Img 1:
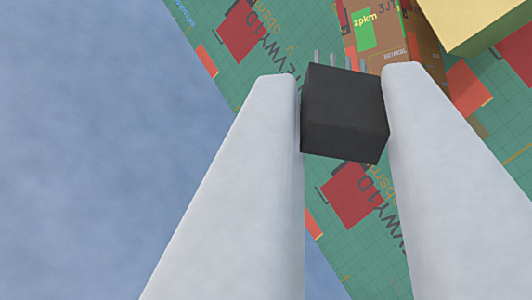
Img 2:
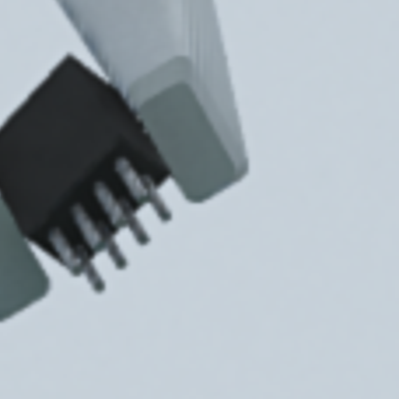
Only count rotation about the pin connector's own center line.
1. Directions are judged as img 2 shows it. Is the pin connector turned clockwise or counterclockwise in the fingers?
Counterclockwise
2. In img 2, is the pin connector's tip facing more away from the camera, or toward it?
Toward
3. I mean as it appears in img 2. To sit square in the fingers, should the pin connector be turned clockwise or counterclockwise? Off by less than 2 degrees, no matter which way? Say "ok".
Clockwise
